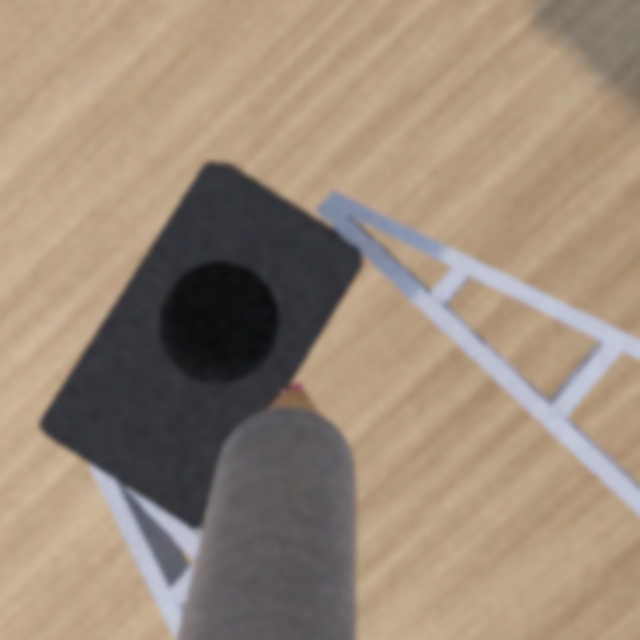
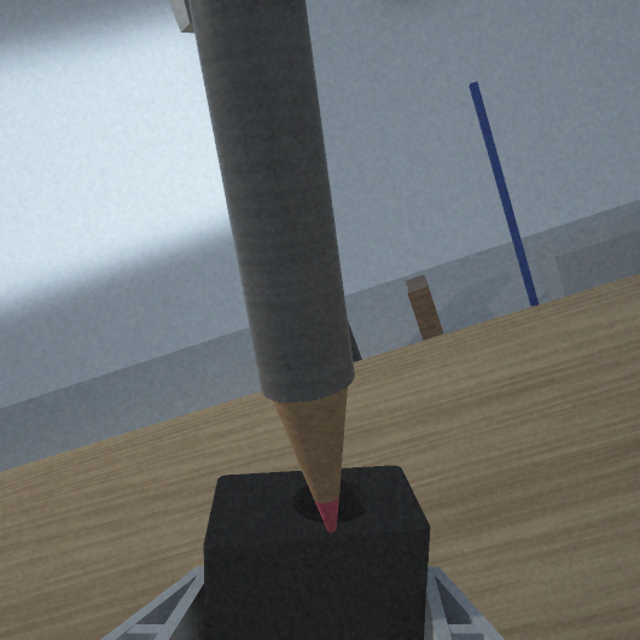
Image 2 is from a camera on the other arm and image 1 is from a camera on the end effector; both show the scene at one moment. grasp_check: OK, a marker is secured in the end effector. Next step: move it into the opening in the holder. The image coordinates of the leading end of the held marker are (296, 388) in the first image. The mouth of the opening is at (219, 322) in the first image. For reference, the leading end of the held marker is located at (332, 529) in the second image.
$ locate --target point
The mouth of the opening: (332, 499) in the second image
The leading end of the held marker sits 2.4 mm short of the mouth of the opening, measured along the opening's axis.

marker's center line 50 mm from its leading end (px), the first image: (279, 536)
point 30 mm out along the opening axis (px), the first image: (203, 346)
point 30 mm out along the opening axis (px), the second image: (335, 373)
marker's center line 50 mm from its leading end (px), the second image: (293, 286)
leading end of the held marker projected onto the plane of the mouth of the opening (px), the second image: (331, 540)
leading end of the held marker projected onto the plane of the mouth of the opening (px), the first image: (296, 385)
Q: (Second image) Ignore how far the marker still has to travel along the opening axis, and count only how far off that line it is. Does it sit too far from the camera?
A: No.
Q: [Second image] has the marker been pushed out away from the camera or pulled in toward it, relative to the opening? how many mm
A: pulled in toward the camera, 14.7 mm
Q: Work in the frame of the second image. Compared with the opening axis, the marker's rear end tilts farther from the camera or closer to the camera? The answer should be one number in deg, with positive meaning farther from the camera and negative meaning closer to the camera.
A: -5.6
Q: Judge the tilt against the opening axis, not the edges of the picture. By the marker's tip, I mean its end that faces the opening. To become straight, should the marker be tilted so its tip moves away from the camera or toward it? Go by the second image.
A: It should be tilted so its tip moves toward the camera.
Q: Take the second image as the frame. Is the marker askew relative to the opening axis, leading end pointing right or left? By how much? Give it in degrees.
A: right, 8.8 deg
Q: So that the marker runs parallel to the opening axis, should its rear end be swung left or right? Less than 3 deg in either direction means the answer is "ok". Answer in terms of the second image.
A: right
